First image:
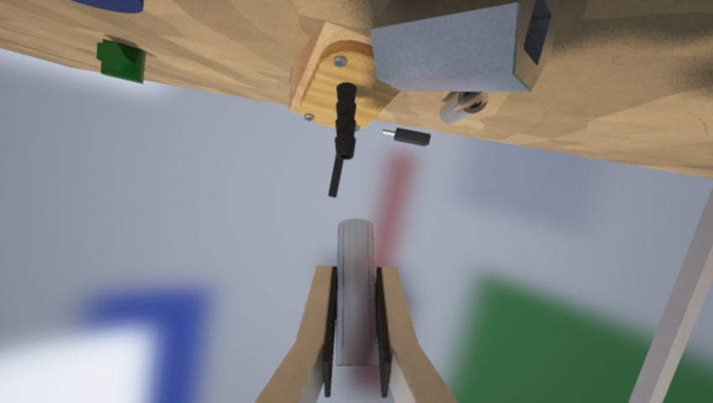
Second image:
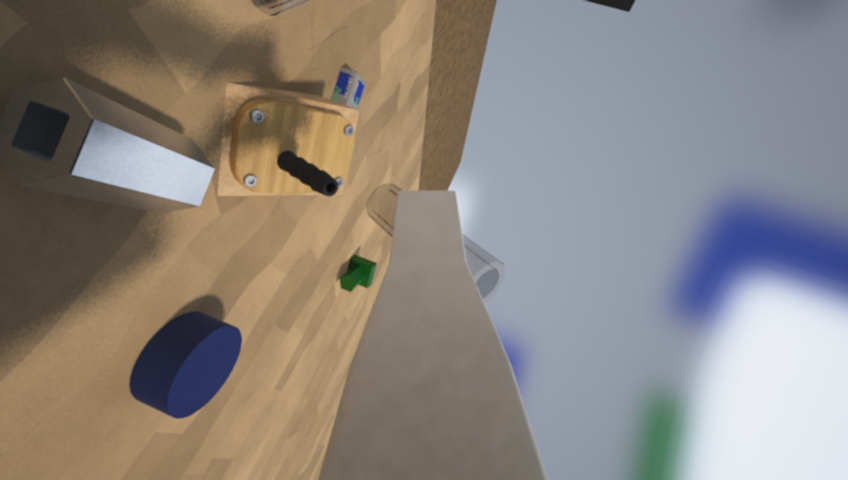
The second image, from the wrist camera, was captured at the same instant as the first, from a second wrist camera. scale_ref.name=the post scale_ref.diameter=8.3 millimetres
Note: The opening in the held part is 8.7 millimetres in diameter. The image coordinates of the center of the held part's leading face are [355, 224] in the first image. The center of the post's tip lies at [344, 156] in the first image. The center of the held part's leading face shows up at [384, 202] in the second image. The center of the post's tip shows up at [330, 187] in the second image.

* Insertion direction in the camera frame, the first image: [0.01, -0.96, 0.28]
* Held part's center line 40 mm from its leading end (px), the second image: [471, 273]
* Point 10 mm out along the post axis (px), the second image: [348, 198]
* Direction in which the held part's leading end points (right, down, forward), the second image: [-0.59, -0.49, 0.64]
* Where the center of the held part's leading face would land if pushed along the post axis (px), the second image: [335, 174]
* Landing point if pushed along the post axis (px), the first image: [356, 159]

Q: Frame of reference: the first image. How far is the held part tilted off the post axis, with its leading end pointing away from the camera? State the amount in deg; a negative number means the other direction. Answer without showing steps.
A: 9.9

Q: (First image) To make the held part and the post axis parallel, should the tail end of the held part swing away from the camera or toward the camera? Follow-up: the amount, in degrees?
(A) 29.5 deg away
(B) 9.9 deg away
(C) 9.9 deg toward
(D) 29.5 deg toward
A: B

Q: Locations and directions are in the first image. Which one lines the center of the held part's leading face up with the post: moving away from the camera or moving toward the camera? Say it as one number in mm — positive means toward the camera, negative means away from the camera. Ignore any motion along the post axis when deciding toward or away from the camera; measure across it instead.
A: 2.6

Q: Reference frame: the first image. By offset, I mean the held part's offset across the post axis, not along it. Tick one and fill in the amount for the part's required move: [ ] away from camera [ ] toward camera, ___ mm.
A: Toward camera, 2.6 mm

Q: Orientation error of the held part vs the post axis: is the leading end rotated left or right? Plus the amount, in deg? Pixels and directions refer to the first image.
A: Left, 1.1 deg

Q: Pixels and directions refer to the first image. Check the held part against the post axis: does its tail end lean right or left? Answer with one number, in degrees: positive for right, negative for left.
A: 1.1
